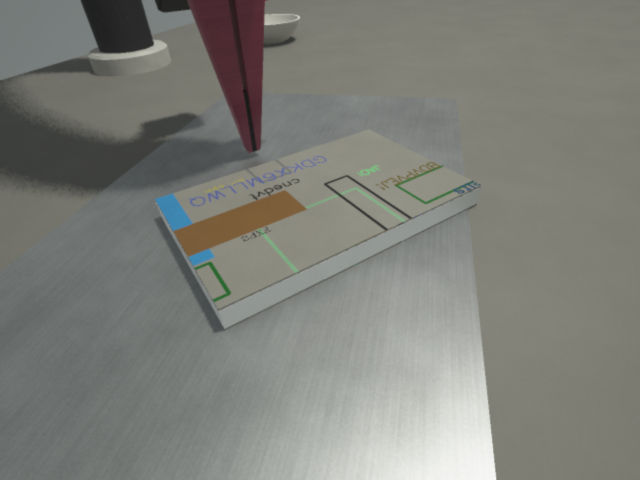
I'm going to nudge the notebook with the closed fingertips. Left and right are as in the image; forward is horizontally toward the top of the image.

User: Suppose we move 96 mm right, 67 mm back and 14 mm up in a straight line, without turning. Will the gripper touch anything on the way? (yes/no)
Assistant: yes
